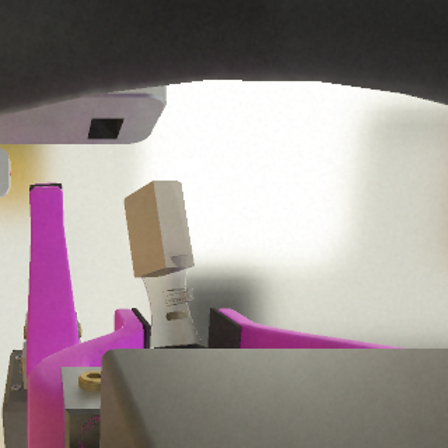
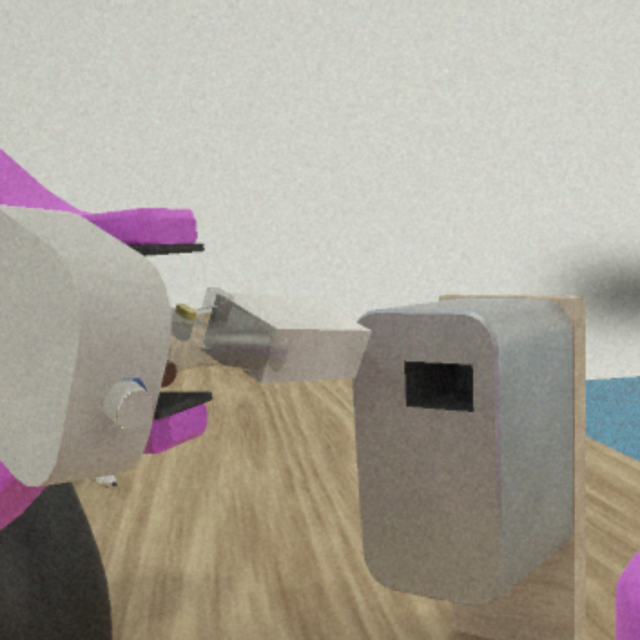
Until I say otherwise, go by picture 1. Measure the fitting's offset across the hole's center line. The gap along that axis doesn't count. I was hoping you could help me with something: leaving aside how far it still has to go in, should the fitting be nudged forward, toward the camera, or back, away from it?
back
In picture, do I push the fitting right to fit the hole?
No
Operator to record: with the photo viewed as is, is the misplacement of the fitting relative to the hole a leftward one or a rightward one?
Rightward
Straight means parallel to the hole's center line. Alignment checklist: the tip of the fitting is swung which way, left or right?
left
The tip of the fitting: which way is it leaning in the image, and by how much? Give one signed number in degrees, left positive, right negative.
7°
